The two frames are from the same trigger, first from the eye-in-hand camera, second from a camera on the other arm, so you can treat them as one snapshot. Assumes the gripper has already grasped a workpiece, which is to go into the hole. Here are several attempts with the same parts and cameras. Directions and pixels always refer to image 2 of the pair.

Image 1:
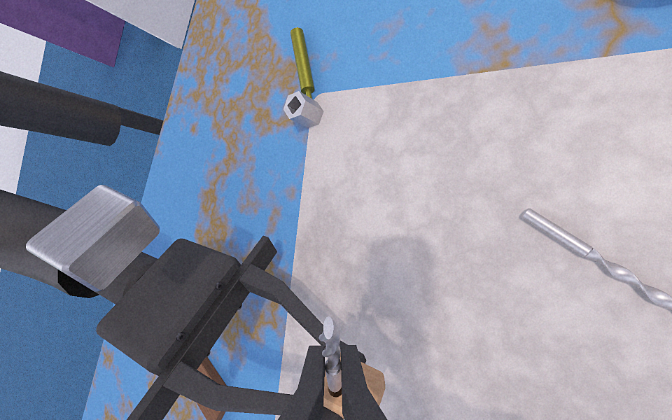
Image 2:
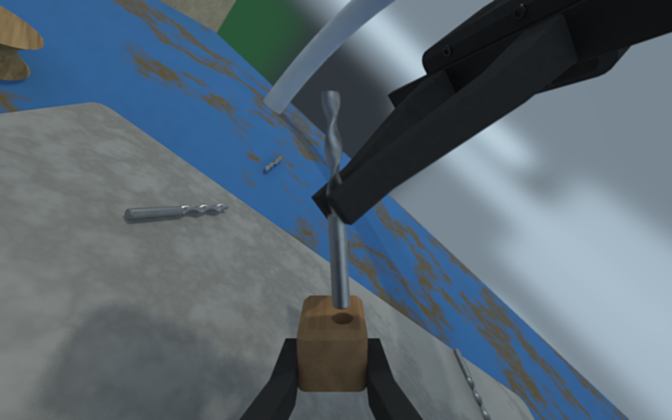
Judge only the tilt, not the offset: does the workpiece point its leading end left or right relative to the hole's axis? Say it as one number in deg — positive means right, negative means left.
2.9

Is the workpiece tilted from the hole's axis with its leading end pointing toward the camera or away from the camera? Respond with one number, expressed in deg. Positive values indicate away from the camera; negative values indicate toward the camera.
-6.5

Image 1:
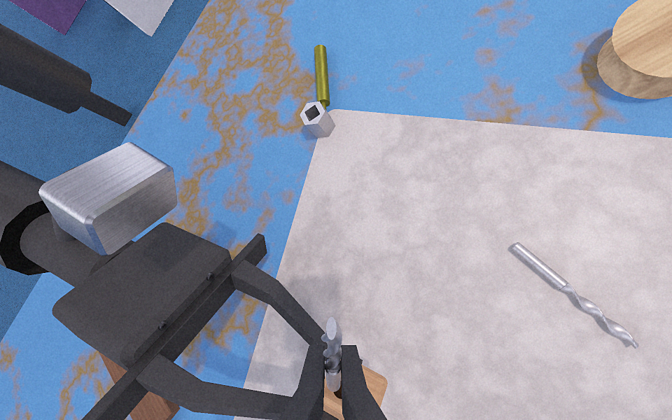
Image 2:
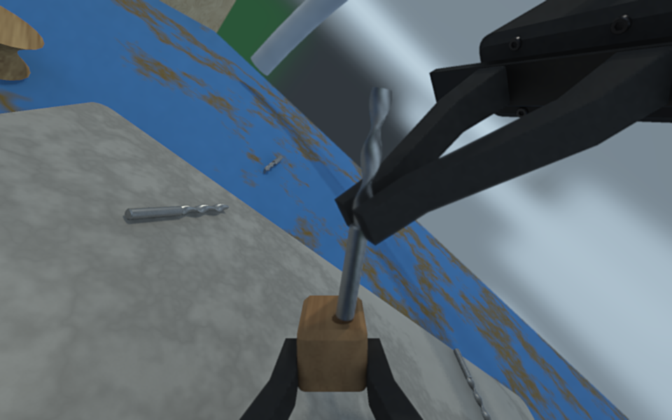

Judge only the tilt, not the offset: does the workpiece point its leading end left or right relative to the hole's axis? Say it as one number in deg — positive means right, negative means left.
-7.9

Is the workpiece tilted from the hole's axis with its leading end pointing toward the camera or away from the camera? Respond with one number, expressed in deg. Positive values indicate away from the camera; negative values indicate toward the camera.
2.8

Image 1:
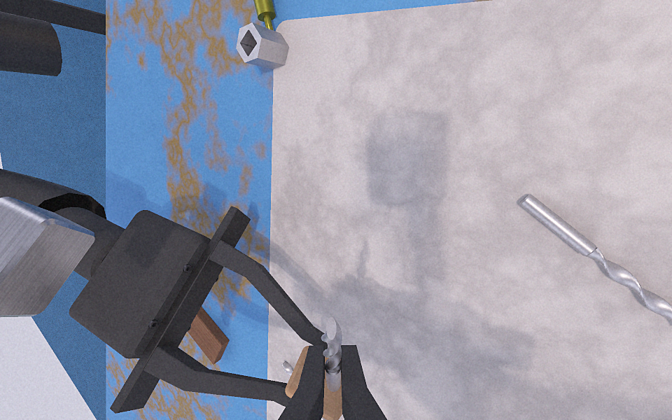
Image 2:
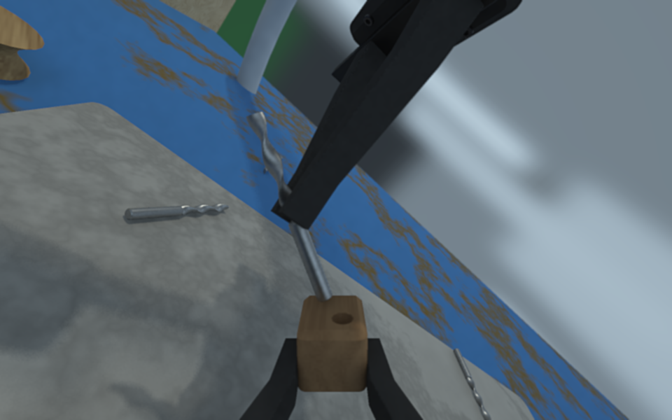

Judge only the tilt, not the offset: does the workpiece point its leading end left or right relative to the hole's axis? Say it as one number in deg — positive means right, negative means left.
19.3

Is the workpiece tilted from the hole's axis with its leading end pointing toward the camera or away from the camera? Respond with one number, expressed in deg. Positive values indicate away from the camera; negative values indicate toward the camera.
-1.3

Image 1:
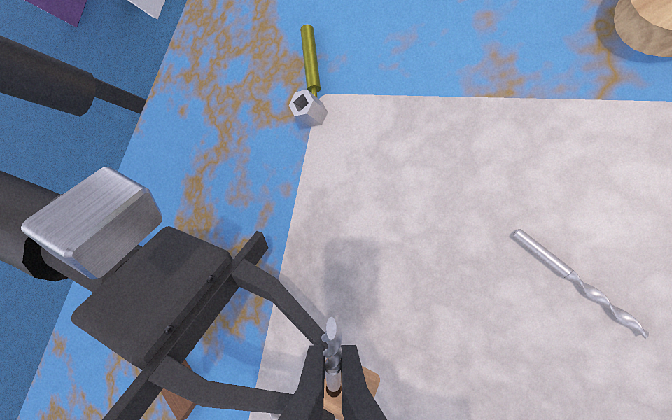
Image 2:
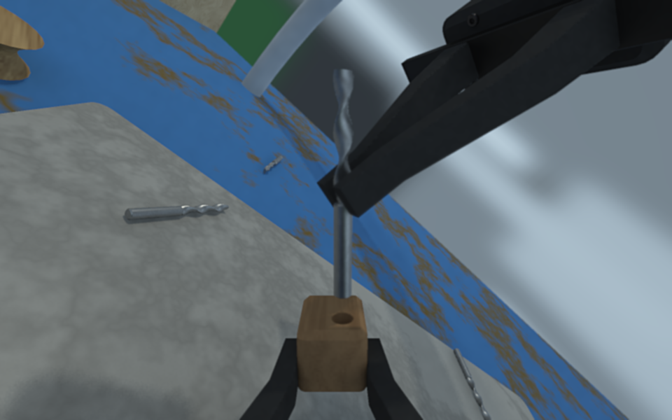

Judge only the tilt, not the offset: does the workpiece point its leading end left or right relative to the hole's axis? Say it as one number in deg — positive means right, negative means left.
0.0

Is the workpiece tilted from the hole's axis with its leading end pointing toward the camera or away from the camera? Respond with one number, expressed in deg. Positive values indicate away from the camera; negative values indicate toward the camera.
0.0

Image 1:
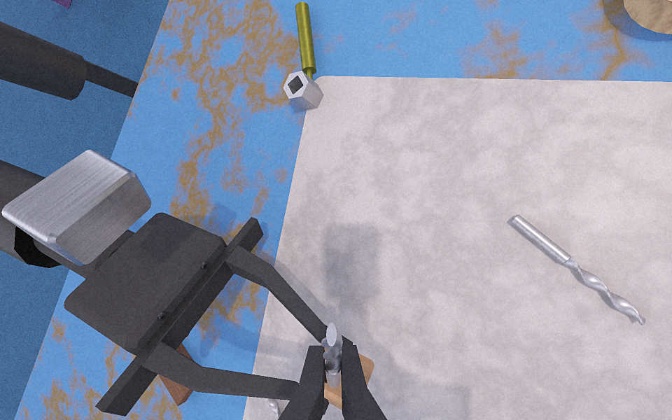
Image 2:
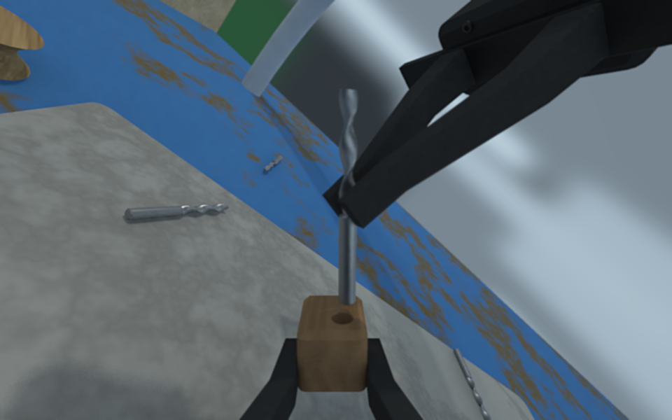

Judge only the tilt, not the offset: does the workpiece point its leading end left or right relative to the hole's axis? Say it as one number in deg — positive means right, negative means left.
0.0

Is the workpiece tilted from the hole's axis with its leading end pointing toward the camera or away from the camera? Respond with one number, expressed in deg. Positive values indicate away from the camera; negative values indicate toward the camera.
0.0
